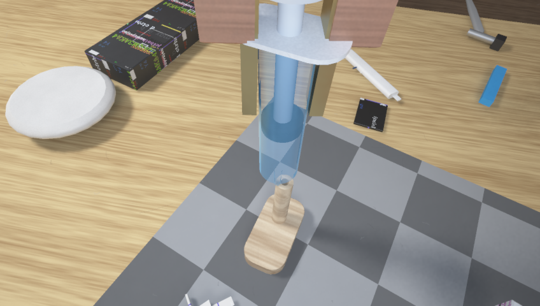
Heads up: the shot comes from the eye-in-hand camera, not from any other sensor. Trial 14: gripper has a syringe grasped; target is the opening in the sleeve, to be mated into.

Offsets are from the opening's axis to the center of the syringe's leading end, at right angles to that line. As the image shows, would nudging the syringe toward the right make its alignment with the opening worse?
No
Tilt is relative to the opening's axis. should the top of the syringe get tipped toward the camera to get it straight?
no
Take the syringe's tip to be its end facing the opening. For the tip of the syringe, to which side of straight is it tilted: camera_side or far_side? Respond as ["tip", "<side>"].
["tip", "far_side"]
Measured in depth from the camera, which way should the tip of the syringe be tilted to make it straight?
Toward the camera
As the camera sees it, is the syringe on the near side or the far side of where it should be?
the near side
